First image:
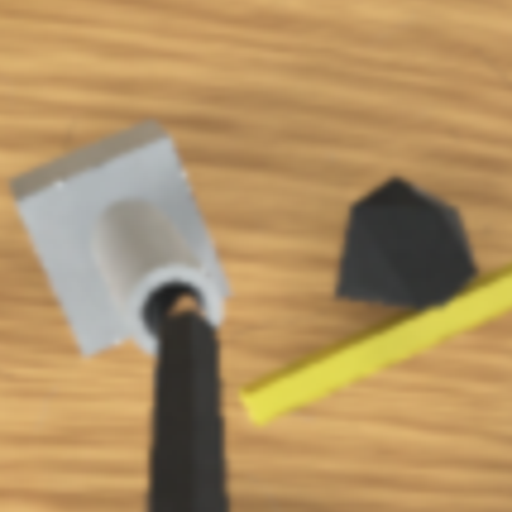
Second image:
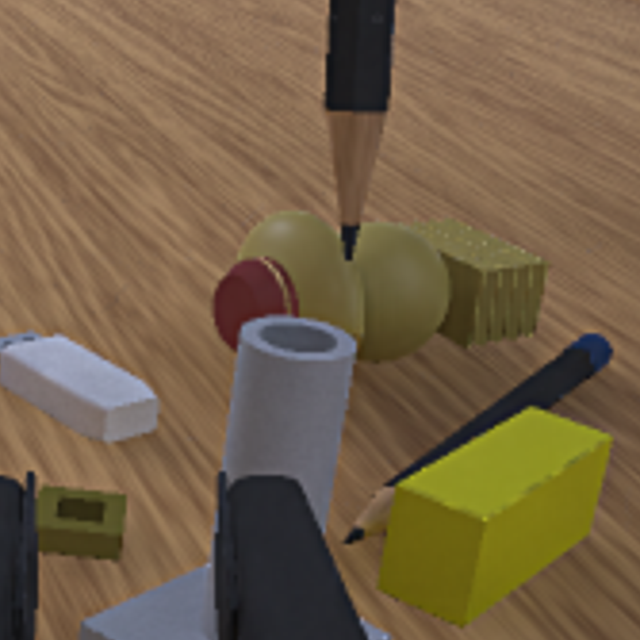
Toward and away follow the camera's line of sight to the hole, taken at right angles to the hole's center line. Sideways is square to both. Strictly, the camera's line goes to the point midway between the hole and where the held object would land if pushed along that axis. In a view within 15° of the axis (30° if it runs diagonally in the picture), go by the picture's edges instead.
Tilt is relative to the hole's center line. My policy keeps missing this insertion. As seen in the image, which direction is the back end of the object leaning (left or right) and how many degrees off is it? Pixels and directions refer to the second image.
Left, 6 degrees
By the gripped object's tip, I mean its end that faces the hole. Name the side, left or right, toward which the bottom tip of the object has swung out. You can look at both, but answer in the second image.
right
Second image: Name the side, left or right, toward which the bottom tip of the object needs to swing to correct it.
left
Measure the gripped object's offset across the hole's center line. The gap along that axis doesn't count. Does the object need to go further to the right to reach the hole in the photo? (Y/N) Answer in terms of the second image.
N
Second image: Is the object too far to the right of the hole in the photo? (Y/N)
Y
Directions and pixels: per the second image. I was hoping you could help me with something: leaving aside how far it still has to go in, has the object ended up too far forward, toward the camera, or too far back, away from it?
back
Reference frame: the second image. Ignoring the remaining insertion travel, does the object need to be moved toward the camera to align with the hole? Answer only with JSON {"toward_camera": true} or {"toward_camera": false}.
{"toward_camera": true}
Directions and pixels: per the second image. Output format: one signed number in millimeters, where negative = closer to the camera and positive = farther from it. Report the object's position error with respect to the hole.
3.5
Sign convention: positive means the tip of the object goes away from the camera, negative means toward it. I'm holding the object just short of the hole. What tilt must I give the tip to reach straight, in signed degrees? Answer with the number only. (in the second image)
9
